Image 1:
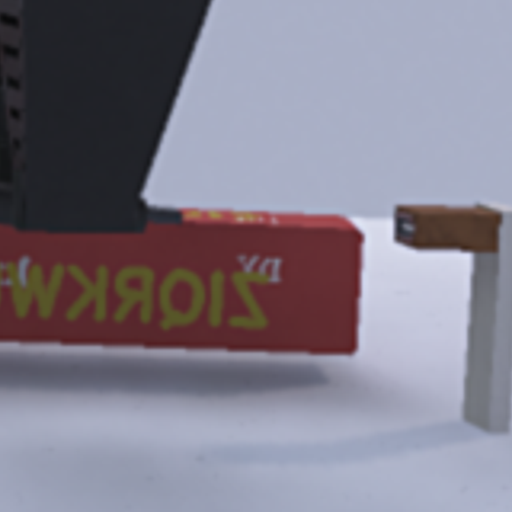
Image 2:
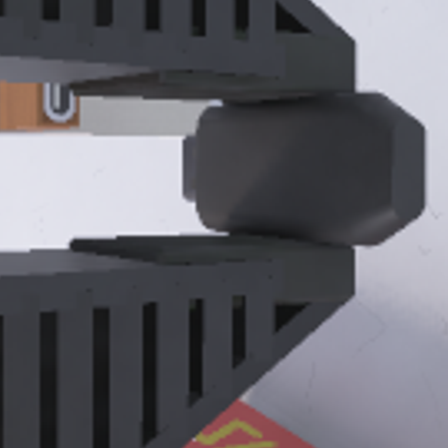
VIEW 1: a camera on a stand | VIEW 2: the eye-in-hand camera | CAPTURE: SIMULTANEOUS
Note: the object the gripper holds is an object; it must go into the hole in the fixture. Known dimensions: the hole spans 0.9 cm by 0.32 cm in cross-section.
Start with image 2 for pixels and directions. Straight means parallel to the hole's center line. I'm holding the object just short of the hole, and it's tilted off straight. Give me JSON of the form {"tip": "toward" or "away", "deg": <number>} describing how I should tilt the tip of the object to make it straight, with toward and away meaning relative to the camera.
{"tip": "toward", "deg": 2.4}
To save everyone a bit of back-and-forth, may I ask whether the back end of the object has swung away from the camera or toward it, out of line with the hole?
Toward
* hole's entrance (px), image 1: (404, 227)
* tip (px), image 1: (177, 215)
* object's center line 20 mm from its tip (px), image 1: (65, 208)
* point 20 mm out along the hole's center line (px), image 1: (294, 224)
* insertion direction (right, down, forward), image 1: [0.95, 0.03, 0.31]
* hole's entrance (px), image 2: (59, 84)
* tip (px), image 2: (190, 167)
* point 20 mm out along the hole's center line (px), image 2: (121, 76)
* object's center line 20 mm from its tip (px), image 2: (276, 168)
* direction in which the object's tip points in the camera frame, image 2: [-0.51, -0.02, 0.86]
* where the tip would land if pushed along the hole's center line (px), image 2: (62, 167)
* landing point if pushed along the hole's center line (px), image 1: (382, 221)
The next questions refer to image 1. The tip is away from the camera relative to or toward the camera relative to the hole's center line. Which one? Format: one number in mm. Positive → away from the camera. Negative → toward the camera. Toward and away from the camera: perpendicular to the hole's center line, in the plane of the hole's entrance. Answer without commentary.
12.1
